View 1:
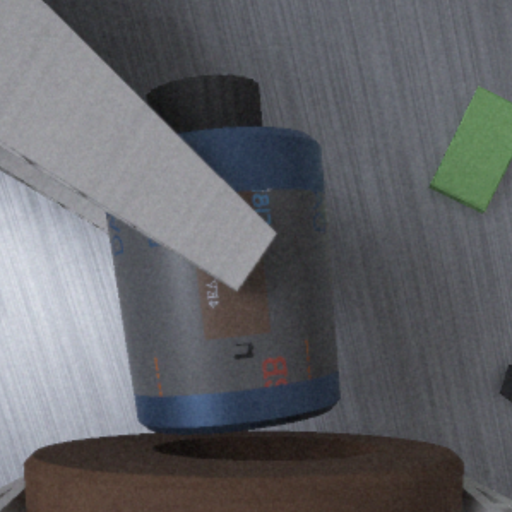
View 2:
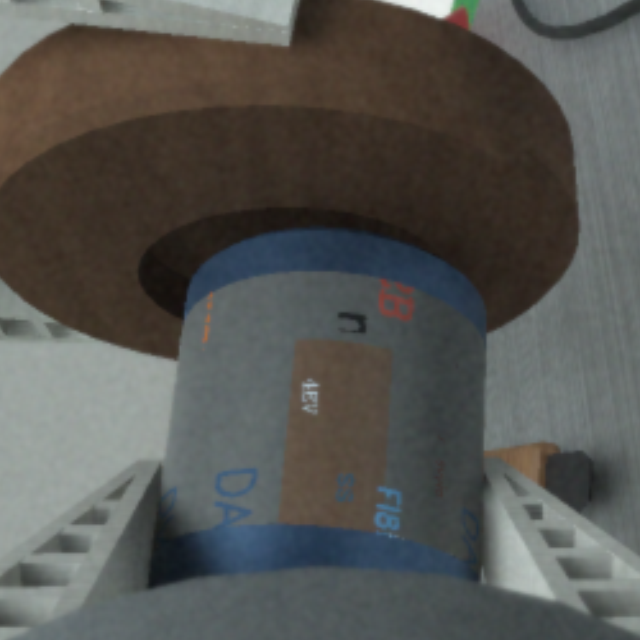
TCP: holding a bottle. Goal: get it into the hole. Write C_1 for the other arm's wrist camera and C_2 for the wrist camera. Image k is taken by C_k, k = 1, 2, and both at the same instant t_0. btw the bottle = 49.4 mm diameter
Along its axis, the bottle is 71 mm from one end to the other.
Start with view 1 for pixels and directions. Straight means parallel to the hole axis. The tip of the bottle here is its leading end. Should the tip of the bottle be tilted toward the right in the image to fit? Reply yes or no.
no
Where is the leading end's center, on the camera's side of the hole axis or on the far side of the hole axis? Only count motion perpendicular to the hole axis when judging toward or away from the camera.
Far side
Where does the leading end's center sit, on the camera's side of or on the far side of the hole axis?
Far side
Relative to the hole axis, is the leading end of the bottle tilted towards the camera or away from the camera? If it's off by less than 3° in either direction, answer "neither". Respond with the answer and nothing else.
Away
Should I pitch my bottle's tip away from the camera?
No.
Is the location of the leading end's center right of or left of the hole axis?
Left
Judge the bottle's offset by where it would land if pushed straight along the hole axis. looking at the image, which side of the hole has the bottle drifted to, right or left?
left
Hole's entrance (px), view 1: [265, 446]
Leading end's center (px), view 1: [240, 415]
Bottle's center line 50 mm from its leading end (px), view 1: [214, 195]
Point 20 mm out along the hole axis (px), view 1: [265, 360]
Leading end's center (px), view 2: [338, 306]
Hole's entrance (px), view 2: [294, 283]
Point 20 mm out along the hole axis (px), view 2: [294, 392]
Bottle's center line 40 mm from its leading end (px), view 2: [319, 533]
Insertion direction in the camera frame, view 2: [-0.02, -0.97, 0.25]
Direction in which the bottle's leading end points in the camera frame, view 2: [0.06, -0.93, 0.36]
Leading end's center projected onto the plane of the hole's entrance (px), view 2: [337, 268]
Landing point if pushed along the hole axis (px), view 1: [240, 443]
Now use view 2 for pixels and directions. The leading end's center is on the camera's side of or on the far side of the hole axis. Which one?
Camera's side
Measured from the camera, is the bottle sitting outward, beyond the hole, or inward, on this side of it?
Inward
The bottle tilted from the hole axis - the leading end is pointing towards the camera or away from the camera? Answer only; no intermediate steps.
Away
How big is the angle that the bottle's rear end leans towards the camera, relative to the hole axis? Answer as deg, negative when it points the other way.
+6
